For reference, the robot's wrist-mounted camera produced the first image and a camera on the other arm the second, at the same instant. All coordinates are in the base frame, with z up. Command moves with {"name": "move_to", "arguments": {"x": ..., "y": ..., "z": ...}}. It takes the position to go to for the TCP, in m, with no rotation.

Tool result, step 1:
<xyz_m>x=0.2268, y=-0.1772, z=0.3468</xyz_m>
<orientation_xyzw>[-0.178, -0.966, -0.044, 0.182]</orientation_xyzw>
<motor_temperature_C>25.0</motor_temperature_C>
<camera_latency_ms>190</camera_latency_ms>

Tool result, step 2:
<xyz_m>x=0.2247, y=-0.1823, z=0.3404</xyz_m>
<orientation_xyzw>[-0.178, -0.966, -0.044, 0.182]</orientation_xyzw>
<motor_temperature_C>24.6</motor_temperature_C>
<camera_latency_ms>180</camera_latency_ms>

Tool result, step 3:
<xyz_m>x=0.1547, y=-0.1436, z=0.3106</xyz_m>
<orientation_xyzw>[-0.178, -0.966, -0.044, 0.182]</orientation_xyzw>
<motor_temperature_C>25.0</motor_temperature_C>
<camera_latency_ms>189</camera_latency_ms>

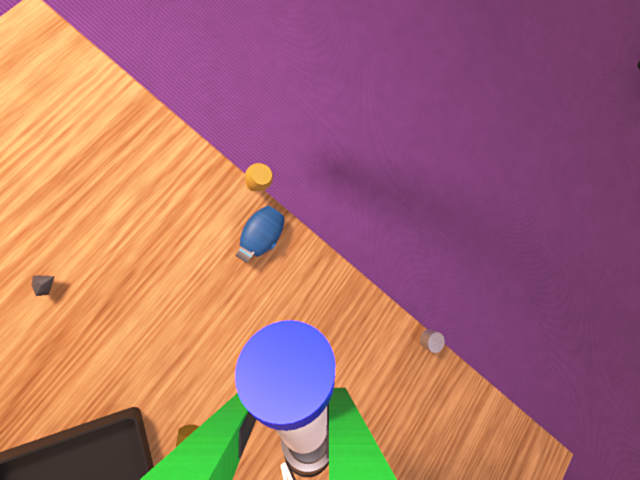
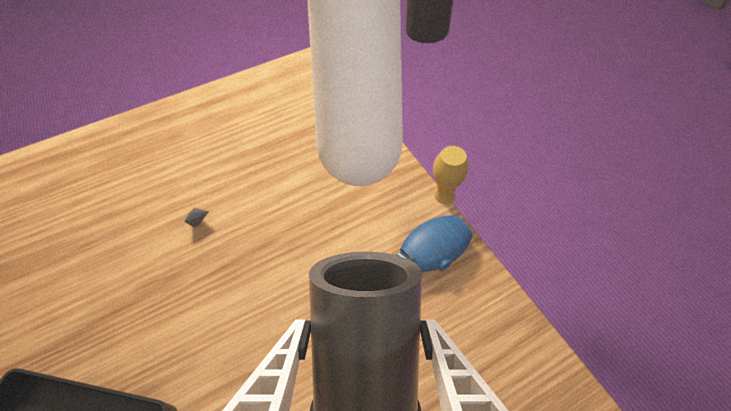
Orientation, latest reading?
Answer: [-0.178, -0.966, -0.044, 0.182]
